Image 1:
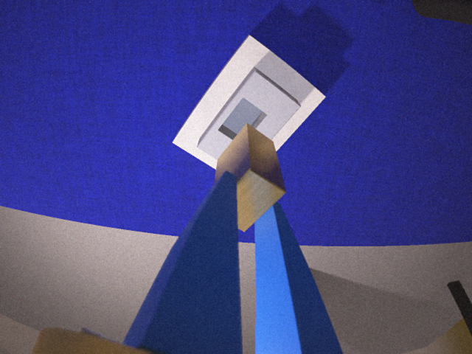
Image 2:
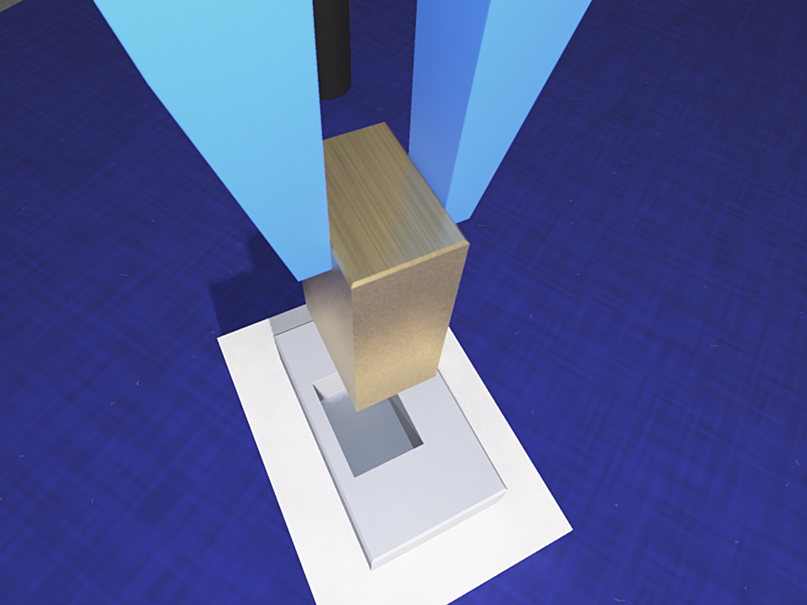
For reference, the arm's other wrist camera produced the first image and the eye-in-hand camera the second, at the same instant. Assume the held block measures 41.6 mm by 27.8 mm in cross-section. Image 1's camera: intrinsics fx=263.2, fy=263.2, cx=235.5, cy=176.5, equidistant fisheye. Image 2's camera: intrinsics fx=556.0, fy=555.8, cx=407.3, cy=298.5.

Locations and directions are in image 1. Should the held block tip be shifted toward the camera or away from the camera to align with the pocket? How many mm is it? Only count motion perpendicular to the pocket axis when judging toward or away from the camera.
0 mm
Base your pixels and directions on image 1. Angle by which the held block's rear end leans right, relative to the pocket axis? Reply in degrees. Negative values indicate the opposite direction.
0
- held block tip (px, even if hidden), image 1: [245, 150]
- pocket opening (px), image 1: [242, 122]
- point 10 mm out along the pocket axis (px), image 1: [242, 125]
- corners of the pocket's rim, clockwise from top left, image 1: [243, 97], [267, 114], [241, 145], [217, 130]
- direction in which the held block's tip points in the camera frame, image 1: [0.01, -0.54, 0.84]
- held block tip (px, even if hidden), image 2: [369, 341]
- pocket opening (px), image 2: [366, 412]
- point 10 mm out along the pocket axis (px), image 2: [366, 404]
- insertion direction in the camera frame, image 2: [-0.06, 0.52, 0.85]
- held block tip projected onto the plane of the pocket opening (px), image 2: [368, 409]
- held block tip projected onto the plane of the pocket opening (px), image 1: [243, 122]
